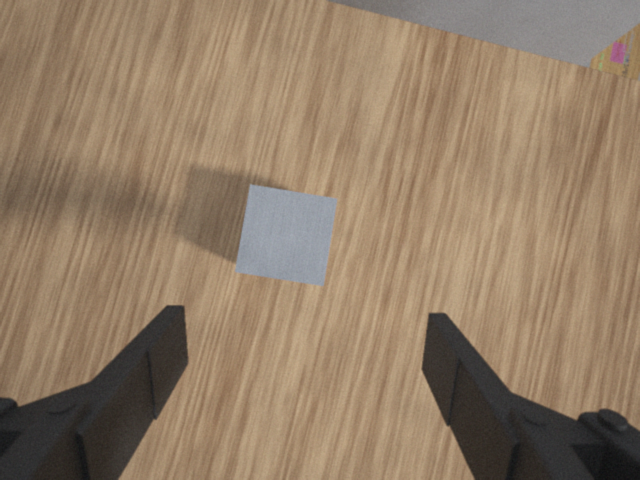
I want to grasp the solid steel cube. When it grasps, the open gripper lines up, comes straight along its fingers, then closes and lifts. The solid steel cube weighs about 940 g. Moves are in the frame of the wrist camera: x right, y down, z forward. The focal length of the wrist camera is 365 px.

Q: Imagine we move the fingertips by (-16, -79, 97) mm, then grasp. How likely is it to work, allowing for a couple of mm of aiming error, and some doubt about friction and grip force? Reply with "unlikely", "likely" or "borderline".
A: unlikely

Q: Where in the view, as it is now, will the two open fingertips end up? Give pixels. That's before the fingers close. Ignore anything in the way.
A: (220, 157) and (351, 162)
